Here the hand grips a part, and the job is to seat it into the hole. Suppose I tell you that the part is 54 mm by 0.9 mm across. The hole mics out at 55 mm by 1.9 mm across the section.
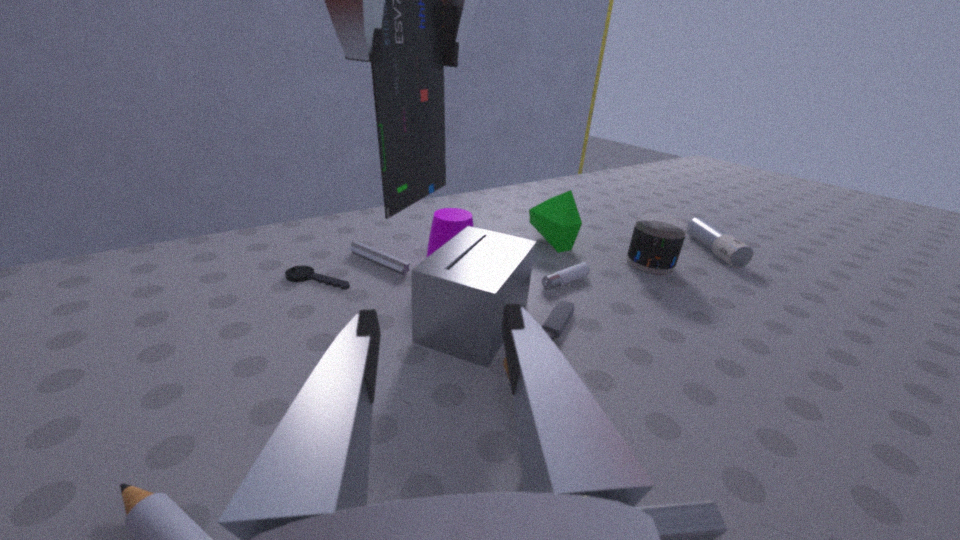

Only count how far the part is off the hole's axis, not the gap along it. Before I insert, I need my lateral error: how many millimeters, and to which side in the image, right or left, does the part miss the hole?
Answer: 26.6 mm, left
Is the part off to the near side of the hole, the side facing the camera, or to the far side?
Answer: near
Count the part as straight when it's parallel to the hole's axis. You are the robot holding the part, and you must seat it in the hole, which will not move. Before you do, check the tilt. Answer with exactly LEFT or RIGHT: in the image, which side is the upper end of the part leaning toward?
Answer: LEFT
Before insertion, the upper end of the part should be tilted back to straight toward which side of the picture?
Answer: Right
